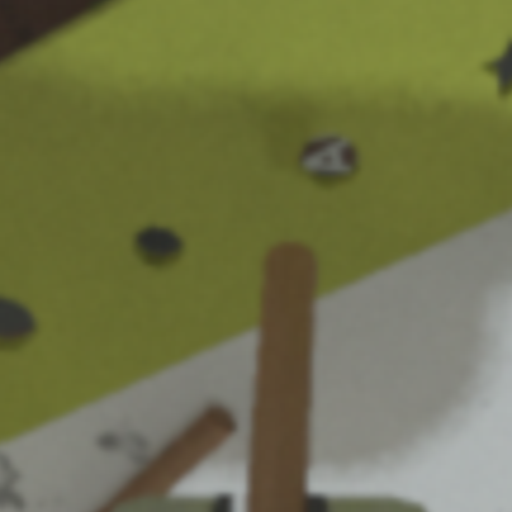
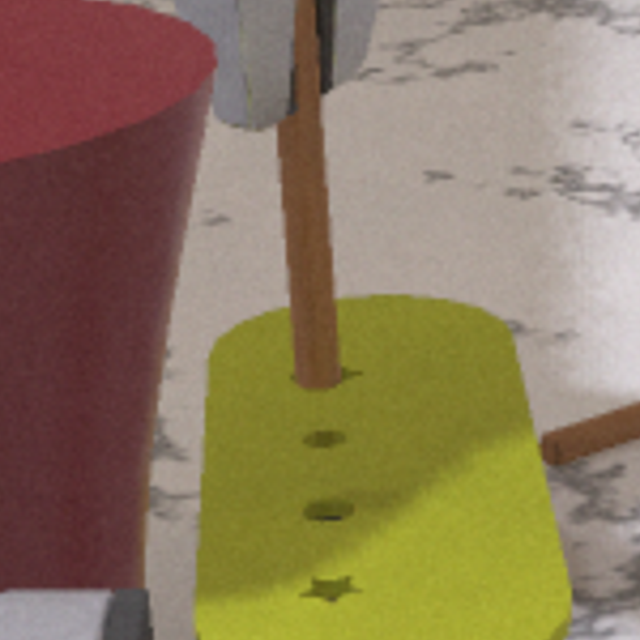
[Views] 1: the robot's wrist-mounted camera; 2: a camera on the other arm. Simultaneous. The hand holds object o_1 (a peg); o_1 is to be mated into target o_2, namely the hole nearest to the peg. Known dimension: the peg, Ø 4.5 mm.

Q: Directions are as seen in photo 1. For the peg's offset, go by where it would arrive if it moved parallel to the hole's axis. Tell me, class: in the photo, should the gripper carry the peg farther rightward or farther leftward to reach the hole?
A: It should carry it farther rightward.
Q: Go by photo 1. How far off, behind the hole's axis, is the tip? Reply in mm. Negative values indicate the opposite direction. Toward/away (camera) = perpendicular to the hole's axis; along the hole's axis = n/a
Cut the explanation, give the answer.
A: 1.9
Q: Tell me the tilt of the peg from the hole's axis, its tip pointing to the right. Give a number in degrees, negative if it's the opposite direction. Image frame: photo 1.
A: 0
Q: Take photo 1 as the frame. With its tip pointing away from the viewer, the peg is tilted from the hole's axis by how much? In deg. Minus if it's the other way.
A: 0
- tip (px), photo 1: (290, 260)
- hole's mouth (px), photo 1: (329, 162)
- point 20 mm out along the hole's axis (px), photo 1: (324, 300)
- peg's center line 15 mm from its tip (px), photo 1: (283, 376)
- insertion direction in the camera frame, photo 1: [0.05, -0.65, 0.76]
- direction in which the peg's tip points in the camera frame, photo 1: [0.05, -0.65, 0.76]
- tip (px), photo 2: (318, 383)
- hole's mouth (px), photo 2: (327, 509)
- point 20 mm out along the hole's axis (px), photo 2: (313, 323)
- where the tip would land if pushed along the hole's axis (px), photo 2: (327, 495)
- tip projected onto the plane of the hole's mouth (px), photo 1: (295, 179)
